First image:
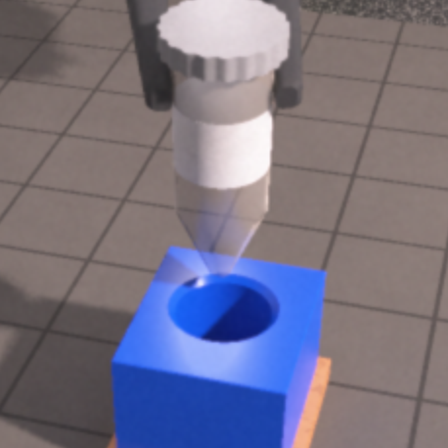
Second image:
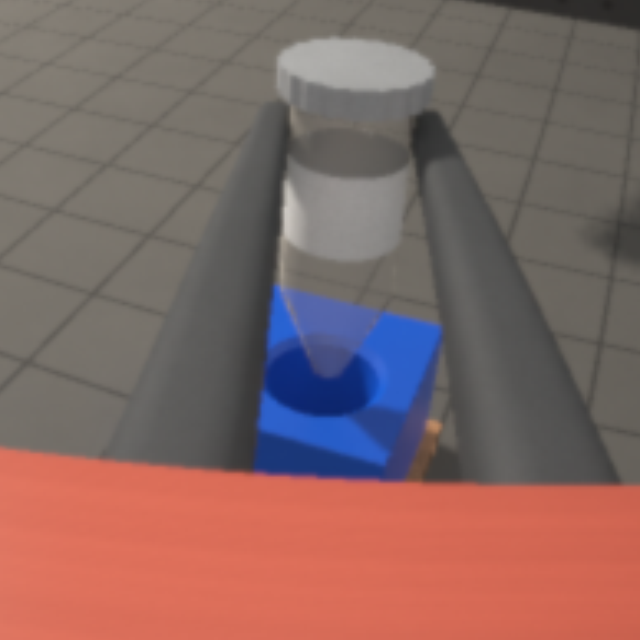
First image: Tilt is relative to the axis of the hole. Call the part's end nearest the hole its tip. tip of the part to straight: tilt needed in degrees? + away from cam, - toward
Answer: -3.2°
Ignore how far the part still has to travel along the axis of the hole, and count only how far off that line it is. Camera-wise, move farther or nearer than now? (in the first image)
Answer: Nearer
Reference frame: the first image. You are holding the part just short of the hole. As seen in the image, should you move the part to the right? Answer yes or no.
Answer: Yes
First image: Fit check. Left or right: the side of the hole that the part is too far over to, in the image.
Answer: Left
